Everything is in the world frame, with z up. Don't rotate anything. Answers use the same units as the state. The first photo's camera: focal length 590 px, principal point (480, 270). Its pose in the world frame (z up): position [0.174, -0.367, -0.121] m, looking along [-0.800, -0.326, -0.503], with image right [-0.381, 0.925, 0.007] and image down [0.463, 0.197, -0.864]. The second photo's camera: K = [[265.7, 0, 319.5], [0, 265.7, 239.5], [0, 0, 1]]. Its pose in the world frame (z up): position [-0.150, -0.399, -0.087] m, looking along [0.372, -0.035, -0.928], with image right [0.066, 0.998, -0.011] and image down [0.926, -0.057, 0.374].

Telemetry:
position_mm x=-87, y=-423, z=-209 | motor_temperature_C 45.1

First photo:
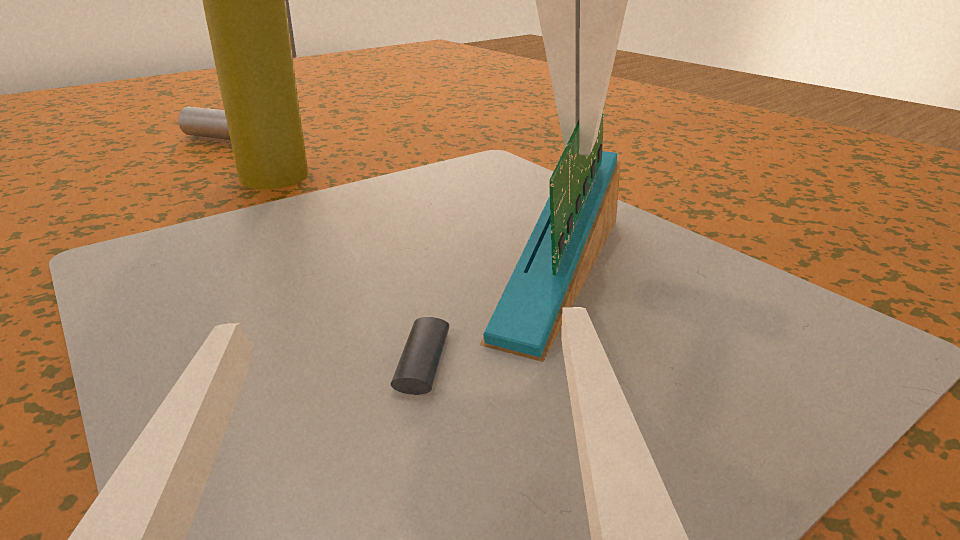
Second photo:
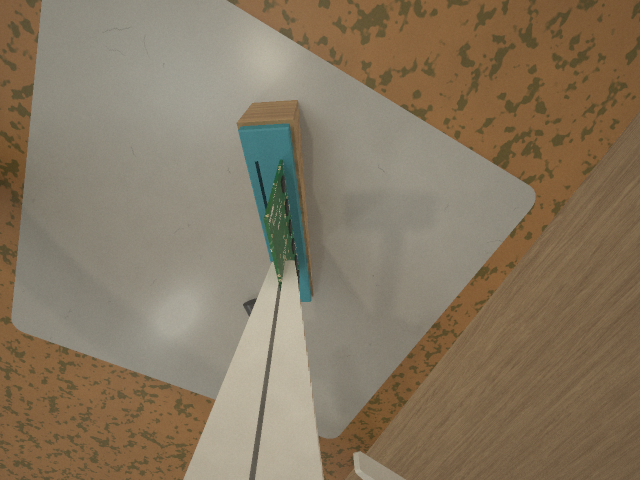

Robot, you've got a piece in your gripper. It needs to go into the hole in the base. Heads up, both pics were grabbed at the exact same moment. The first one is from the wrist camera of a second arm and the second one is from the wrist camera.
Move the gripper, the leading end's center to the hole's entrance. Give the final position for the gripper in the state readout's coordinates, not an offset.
x=-87, y=-437, z=-211
